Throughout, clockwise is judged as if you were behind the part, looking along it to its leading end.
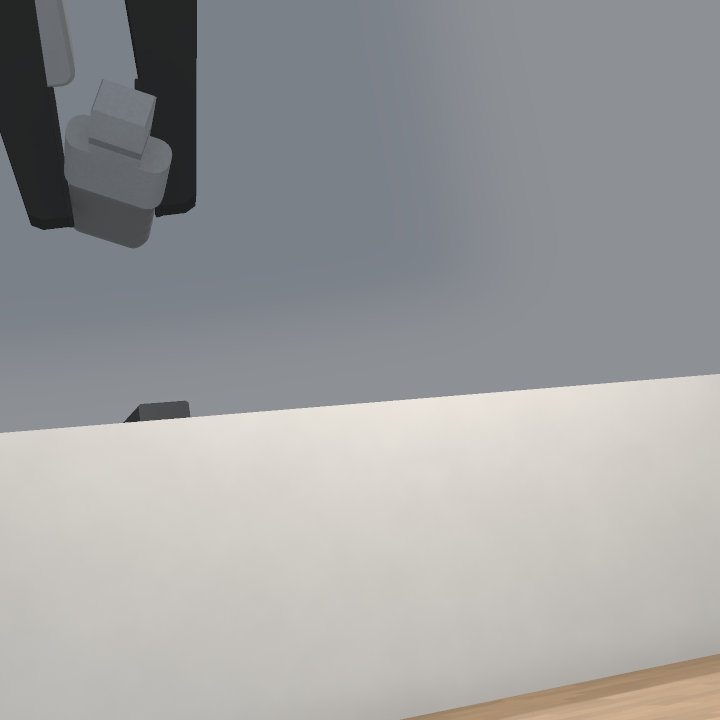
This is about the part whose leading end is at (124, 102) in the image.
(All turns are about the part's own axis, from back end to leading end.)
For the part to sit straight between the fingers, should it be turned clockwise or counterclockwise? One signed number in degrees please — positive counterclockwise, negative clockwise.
-25

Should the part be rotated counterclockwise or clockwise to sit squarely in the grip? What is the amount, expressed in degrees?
clockwise, 25°
